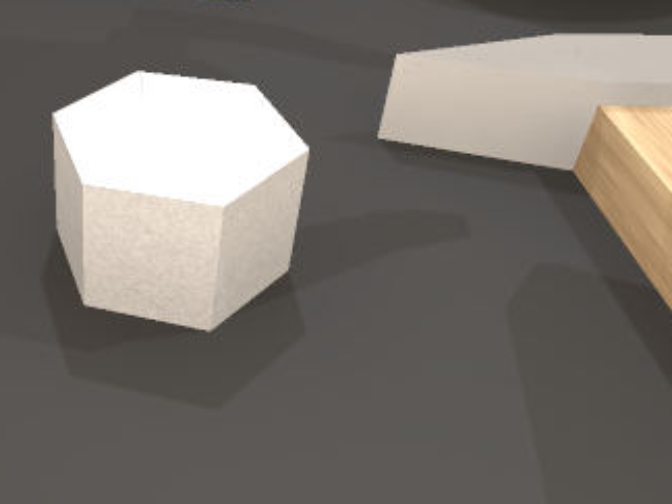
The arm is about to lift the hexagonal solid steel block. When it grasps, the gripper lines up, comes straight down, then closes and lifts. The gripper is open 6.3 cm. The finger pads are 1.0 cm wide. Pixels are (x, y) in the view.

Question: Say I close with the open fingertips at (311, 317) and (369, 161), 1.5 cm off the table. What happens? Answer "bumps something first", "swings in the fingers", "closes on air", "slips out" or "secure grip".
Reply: closes on air
